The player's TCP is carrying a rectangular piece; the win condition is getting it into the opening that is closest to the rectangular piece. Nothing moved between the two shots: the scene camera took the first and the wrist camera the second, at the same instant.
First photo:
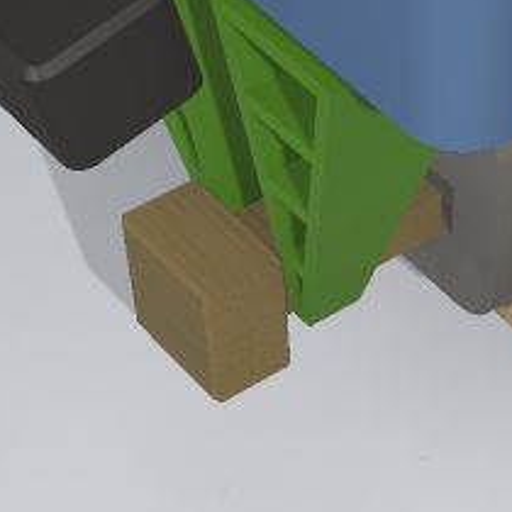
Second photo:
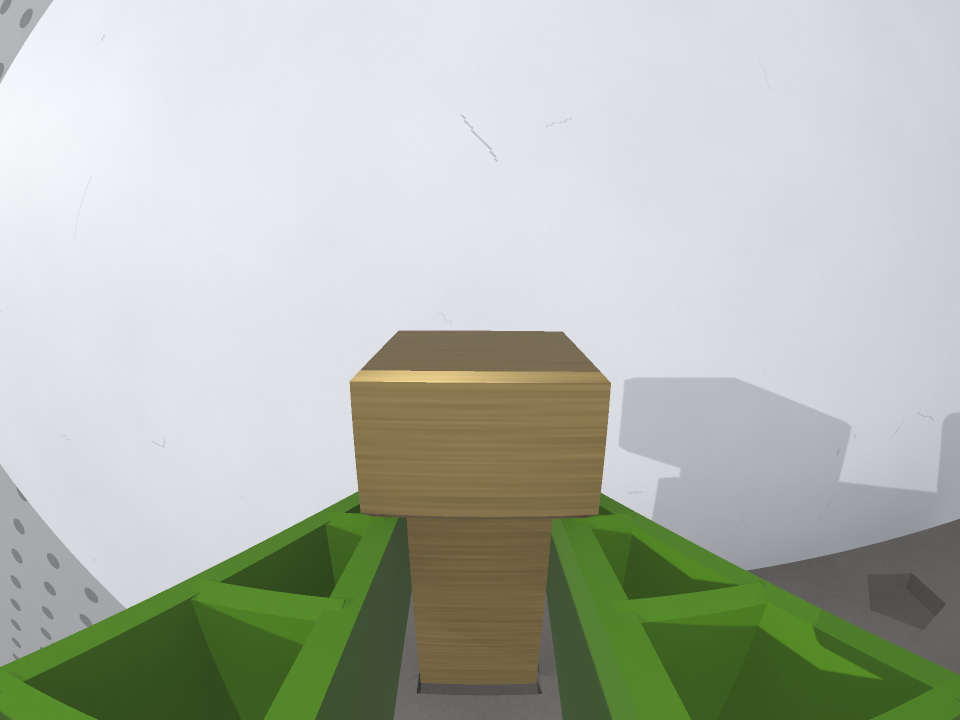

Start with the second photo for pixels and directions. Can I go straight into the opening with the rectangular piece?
Yes. It's lined up and straight, so slide it straight in.
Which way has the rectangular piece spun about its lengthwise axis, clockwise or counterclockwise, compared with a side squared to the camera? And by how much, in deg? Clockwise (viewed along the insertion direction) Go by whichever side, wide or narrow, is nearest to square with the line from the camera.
0 deg
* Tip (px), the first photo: (410, 185)
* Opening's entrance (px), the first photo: (418, 181)
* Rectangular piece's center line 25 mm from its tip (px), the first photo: (311, 237)
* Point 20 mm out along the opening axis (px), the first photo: (340, 222)
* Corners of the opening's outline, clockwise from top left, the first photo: (384, 128), (453, 187), (452, 234), (385, 176)
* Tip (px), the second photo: (478, 663)
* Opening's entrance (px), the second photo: (479, 670)
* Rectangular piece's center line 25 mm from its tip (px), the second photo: (479, 559)
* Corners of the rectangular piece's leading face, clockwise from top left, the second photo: (425, 642), (531, 643), (535, 683), (420, 682)
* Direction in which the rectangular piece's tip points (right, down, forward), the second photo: [-0.01, 0.98, 0.22]
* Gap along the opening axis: 2.4 mm
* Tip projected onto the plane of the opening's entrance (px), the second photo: (478, 671)
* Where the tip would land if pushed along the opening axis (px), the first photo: (419, 181)
